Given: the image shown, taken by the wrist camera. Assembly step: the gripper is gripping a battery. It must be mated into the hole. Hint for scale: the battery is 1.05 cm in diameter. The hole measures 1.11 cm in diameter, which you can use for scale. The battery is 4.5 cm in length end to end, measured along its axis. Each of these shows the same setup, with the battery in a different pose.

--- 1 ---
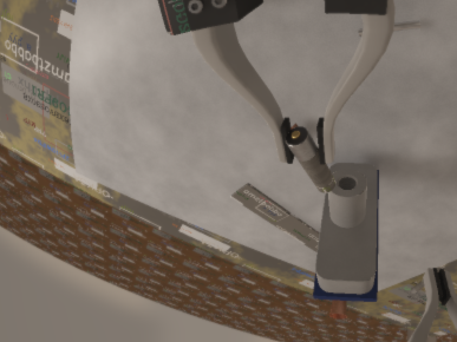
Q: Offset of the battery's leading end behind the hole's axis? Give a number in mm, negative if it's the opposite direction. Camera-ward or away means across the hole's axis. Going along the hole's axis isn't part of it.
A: -19
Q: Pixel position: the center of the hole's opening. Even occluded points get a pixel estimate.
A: [347, 182]

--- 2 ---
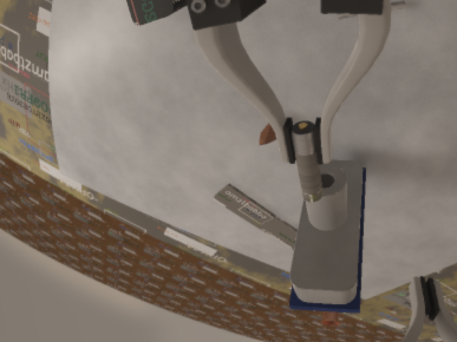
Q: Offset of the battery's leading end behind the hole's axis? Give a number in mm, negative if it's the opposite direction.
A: -12
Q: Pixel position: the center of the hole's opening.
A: [324, 179]

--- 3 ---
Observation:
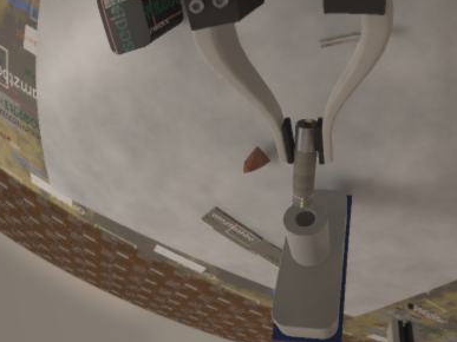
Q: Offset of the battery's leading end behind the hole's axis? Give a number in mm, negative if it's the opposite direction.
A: 0
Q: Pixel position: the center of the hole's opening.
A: [305, 217]

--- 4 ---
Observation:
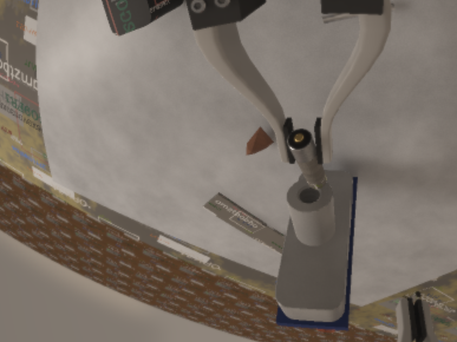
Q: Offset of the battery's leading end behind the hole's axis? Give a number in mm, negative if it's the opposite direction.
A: 6
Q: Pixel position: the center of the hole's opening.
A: [309, 193]

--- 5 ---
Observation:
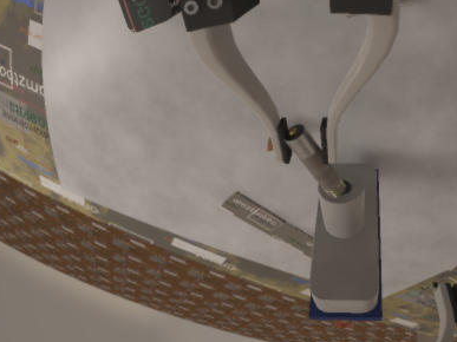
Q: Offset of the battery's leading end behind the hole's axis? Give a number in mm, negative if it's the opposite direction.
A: -4
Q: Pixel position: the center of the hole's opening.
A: [340, 185]

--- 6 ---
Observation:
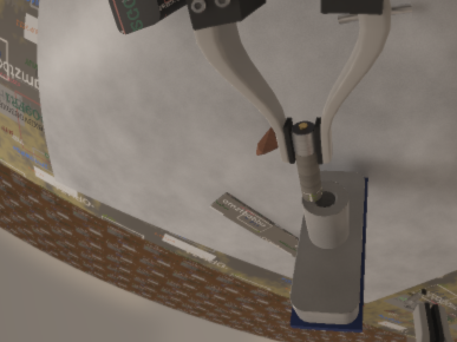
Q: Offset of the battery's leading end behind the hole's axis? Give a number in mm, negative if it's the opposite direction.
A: 2
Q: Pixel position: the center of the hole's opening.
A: [325, 197]

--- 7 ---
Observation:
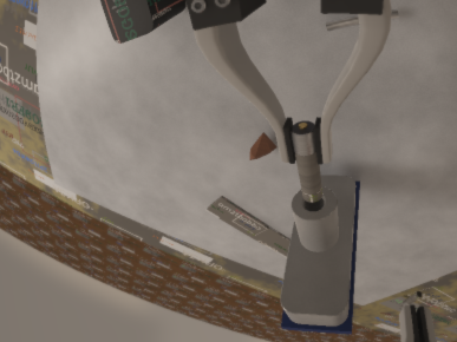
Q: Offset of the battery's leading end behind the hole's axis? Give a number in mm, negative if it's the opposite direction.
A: 0
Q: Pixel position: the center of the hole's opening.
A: [313, 201]

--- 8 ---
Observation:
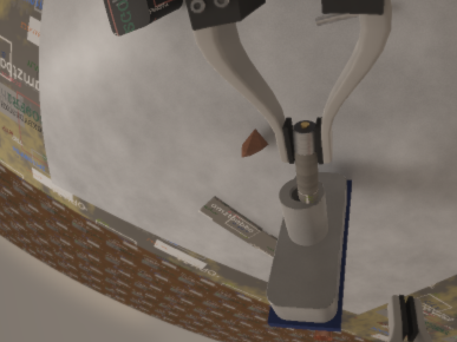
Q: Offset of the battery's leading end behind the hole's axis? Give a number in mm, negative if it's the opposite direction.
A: -4
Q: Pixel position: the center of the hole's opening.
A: [301, 192]
